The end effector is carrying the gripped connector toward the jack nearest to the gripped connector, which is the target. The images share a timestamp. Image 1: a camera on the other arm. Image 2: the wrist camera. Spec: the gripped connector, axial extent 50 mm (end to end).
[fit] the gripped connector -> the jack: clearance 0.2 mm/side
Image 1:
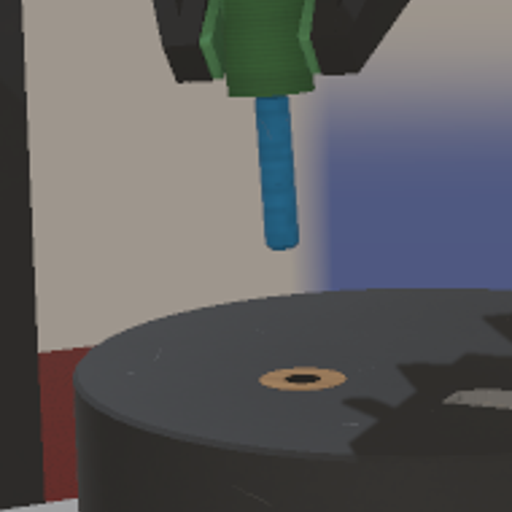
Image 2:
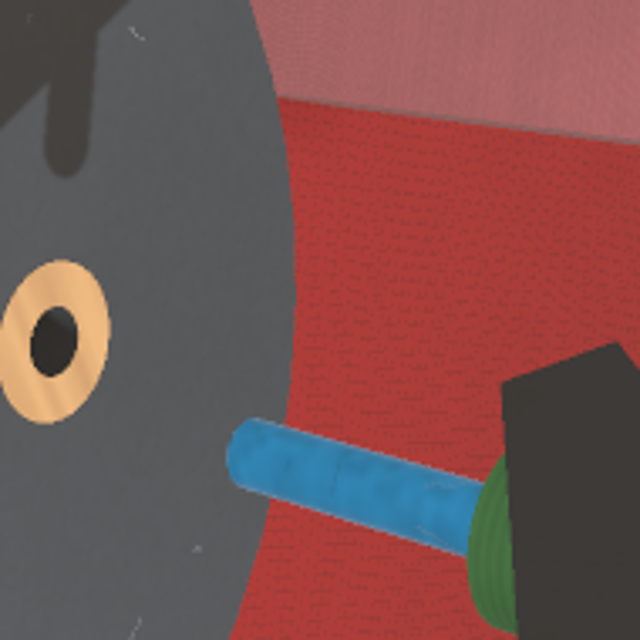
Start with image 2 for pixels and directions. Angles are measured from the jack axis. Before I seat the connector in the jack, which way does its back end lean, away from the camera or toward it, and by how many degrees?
Away from the camera, by 3 degrees.

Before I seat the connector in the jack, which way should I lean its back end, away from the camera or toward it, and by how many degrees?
Toward the camera, by 3 degrees.

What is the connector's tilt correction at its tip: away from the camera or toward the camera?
The tip needs 3° away from the camera.

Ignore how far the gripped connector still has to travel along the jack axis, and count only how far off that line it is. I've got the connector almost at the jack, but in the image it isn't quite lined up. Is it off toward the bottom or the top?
bottom
